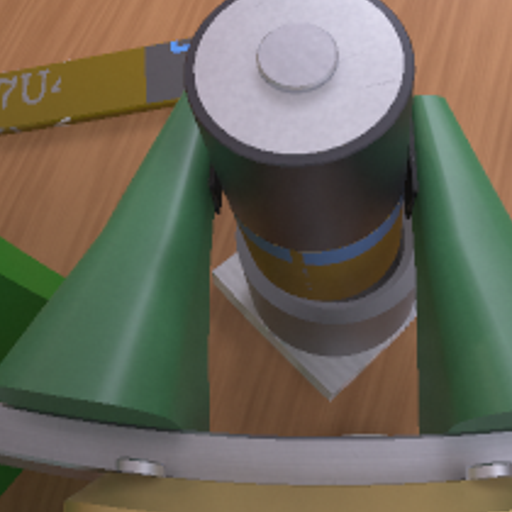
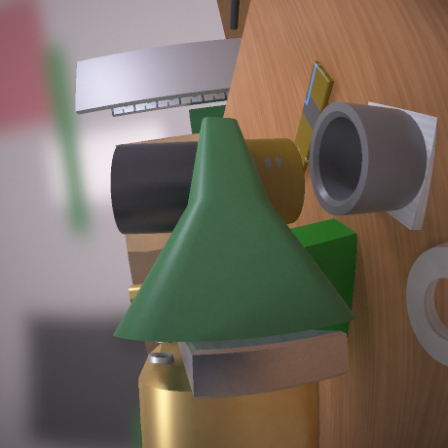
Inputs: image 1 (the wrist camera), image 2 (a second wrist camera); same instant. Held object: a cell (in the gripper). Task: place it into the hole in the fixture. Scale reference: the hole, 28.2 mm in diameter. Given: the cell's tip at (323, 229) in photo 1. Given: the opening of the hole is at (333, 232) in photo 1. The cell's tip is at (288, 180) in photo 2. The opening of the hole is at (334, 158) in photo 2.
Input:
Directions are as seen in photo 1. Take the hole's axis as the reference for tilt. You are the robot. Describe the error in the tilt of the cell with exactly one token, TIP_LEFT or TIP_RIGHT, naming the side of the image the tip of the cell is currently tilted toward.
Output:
TIP_RIGHT
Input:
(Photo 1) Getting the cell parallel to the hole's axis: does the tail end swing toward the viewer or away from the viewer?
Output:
Away
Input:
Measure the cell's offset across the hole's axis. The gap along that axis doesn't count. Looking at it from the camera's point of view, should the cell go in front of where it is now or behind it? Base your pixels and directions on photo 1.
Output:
behind
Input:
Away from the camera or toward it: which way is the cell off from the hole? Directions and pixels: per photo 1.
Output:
toward
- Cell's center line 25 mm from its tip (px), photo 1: (312, 163)
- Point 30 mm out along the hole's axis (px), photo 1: (333, 158)
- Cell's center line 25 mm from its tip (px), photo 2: (206, 185)
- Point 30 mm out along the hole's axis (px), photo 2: (247, 157)
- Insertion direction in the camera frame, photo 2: [0.99, 0.02, 0.13]
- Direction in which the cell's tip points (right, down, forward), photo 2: [0.99, -0.04, 0.11]
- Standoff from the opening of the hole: 18 mm
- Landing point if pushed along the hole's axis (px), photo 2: (336, 180)
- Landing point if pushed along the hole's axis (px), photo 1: (324, 265)
